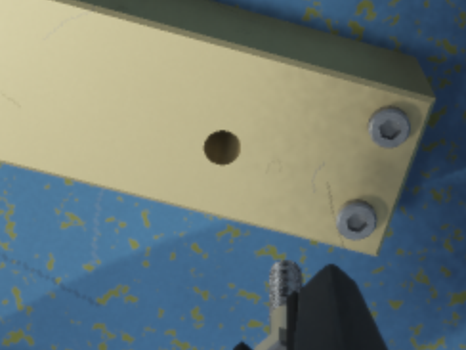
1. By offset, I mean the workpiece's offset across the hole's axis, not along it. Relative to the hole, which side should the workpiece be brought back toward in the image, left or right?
Left
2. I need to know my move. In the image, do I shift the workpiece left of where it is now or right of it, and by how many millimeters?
Left of it, 6.4 mm
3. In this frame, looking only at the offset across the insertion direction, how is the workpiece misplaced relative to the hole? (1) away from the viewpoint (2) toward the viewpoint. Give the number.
1
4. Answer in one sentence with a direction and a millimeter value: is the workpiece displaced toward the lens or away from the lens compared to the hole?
It is displaced 2.7 mm away from the lens.
